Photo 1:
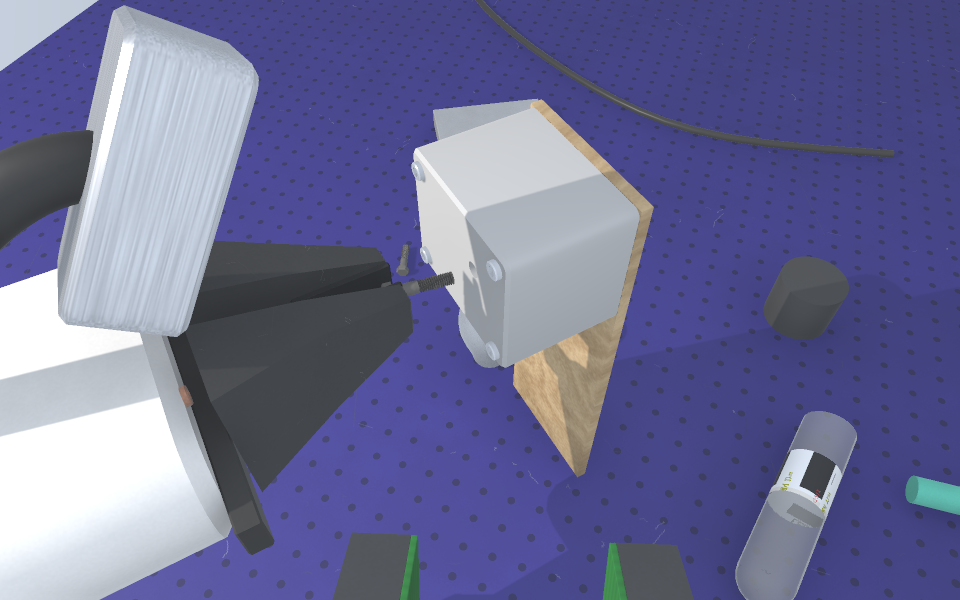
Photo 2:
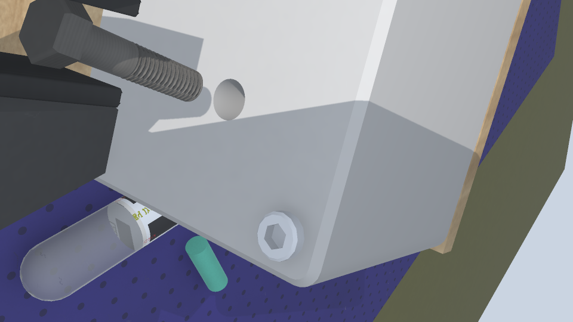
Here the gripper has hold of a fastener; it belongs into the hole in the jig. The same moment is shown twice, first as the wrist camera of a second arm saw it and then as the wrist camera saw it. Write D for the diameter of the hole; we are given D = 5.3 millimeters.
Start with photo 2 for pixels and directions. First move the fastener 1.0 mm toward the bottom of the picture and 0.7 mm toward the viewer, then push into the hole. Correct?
No. Tilt the fastener's back end 10° toward the bottom of the picture, pivoting on its tip. Then make that move, and slide it straight in.
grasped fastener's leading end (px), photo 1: (452, 277)
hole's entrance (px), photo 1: (473, 269)
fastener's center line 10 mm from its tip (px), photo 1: (419, 286)
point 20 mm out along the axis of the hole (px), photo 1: (410, 295)
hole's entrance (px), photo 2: (228, 99)
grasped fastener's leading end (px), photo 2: (190, 86)
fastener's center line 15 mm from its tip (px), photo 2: (89, 44)
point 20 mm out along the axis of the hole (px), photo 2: (96, 81)
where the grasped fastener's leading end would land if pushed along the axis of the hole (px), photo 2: (225, 91)
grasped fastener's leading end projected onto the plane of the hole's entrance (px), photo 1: (471, 269)
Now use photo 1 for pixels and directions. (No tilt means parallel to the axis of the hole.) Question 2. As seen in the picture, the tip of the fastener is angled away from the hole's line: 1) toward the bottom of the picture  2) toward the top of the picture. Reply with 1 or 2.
1
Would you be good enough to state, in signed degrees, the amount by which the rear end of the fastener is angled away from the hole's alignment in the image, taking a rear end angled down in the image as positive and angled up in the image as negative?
-8°
